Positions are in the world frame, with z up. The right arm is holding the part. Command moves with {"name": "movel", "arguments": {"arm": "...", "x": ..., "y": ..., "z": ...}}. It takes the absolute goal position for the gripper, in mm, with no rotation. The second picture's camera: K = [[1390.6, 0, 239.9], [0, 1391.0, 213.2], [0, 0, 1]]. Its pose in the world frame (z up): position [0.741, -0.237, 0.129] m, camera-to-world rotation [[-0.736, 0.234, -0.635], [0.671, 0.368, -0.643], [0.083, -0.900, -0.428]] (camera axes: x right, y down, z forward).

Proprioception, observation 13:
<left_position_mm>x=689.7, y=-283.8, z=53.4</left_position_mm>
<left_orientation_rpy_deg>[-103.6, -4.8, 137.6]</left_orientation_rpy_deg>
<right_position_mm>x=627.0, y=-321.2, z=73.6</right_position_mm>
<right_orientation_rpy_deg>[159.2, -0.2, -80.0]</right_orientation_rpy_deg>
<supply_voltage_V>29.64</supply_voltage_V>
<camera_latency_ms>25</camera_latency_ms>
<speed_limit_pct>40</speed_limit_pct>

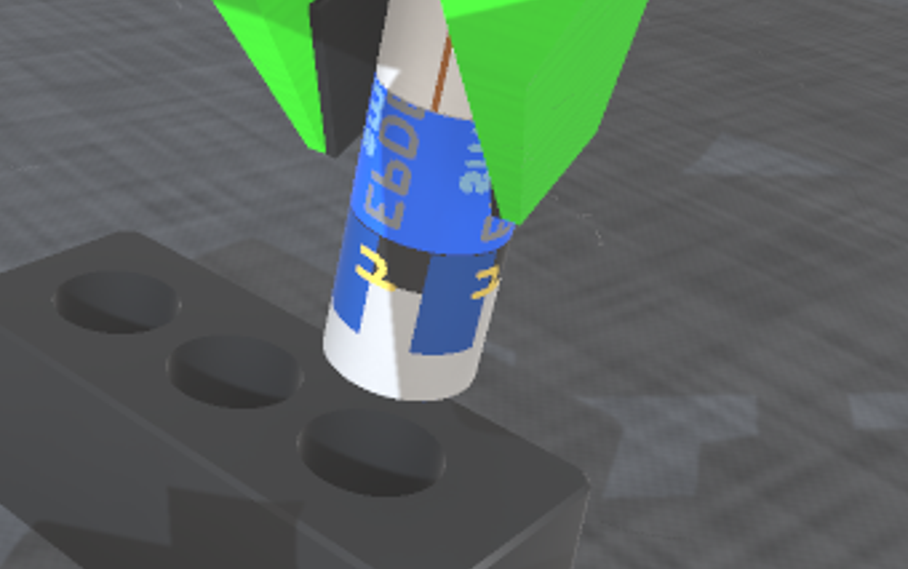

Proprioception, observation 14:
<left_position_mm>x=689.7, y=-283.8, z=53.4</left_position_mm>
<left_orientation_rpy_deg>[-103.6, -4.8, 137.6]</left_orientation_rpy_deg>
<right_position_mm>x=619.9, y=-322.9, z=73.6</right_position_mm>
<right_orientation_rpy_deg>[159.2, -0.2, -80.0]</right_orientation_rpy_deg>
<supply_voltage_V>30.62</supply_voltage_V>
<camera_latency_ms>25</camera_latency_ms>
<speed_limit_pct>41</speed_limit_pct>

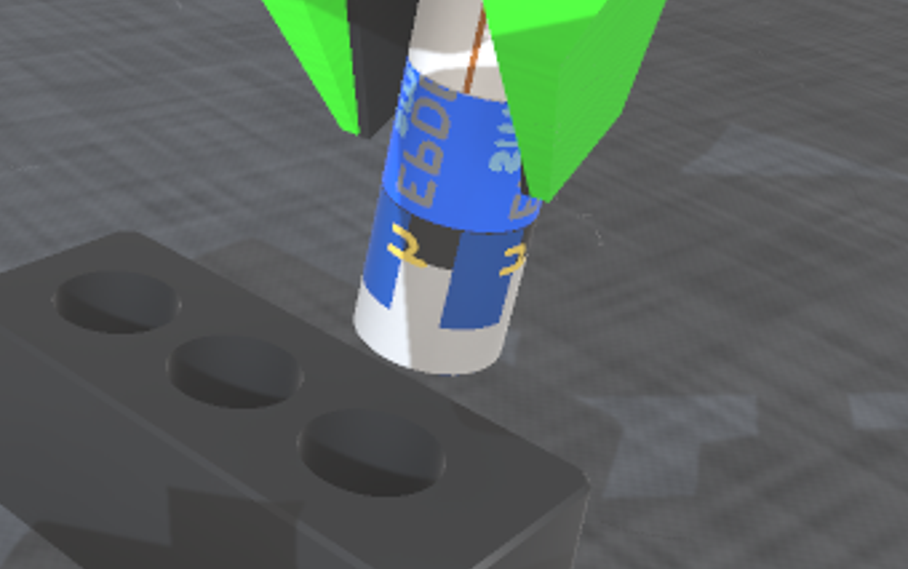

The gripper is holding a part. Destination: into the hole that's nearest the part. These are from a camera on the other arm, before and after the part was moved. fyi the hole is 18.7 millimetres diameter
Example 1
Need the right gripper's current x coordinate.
619.9 mm

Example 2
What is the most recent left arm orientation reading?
[-103.6, -4.8, 137.6]
